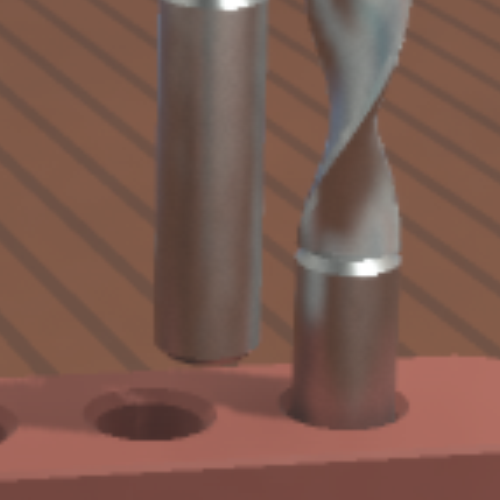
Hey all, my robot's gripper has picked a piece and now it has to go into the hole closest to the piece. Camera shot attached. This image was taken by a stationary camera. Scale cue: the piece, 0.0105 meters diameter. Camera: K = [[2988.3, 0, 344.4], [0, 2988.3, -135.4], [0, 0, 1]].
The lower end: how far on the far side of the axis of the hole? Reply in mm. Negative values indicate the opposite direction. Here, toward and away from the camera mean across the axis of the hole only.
-2

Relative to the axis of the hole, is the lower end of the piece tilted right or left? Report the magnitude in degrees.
0°

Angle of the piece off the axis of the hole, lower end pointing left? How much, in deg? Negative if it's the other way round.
0

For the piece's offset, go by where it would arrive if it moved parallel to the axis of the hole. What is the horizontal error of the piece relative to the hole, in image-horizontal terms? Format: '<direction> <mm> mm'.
right 5 mm

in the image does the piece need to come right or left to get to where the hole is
left

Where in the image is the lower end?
[206, 349]

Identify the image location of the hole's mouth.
[149, 413]

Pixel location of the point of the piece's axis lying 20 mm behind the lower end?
[210, 154]

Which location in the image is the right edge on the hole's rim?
[204, 414]

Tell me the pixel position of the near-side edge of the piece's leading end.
[206, 365]

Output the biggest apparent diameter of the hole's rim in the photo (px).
110

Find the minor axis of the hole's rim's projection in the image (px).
44

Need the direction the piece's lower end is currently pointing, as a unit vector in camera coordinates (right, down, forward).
[-0.03, 0.97, 0.23]

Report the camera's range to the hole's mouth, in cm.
30.1 cm

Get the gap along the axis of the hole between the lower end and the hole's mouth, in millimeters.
8

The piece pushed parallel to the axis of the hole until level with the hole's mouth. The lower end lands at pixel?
[204, 421]
